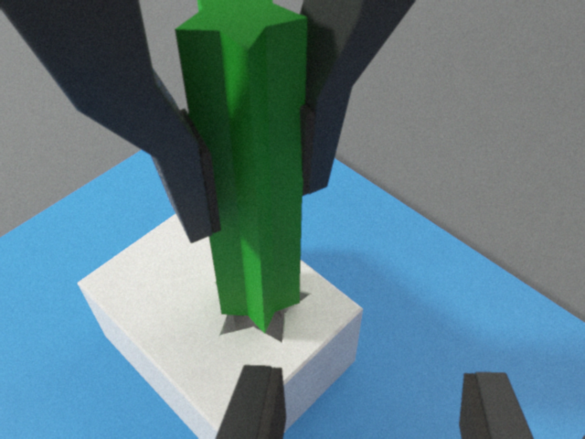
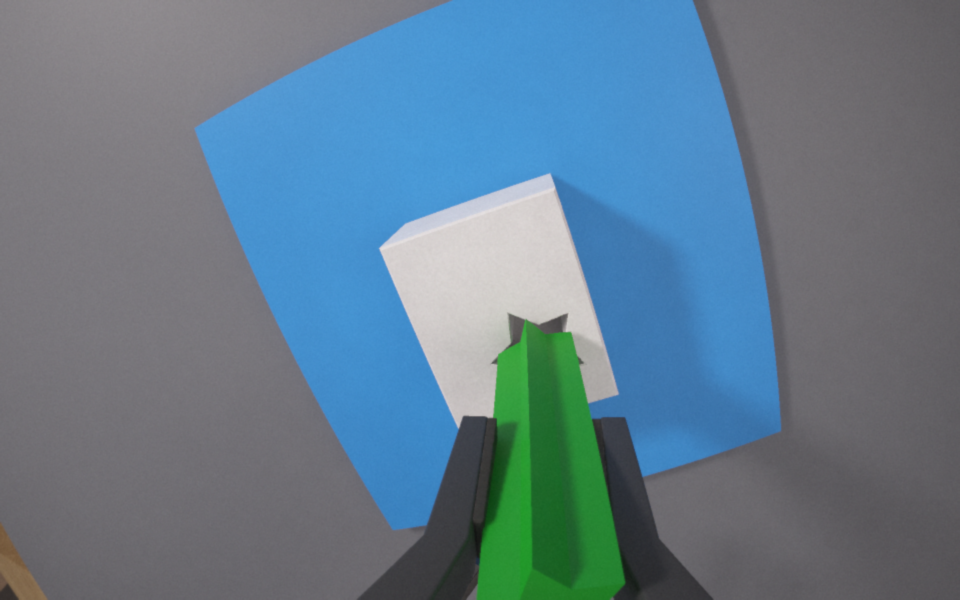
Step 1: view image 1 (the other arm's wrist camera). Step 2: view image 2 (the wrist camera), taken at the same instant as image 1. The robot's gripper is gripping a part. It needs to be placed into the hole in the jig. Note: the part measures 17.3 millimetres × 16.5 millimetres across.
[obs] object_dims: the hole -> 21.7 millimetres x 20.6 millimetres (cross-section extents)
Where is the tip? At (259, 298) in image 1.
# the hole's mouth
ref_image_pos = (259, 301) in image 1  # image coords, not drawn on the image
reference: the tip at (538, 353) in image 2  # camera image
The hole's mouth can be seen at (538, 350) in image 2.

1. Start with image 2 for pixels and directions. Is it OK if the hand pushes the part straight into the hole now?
No. Twist the part 18 degrees counterclockwise, as seen from its back end. Then guide it straight in.

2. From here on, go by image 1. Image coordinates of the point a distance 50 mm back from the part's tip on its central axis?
(247, 124)

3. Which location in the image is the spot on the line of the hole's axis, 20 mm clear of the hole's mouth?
(253, 248)

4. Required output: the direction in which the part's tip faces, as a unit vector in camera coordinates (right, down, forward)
[0.00, 0.65, 0.76]

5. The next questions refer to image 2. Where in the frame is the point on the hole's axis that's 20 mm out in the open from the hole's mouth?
(539, 395)

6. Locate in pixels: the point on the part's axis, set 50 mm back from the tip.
(549, 504)

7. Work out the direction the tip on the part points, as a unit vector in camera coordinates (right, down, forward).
[0.07, -0.32, 0.94]

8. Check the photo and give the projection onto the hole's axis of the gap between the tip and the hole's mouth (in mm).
1.4 mm

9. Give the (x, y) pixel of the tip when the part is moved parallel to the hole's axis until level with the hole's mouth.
(538, 350)

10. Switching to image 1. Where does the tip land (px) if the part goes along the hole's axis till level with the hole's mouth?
(259, 301)

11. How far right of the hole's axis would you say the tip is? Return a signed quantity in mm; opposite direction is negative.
0.0

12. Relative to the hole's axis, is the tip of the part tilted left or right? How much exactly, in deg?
left, 1 degree
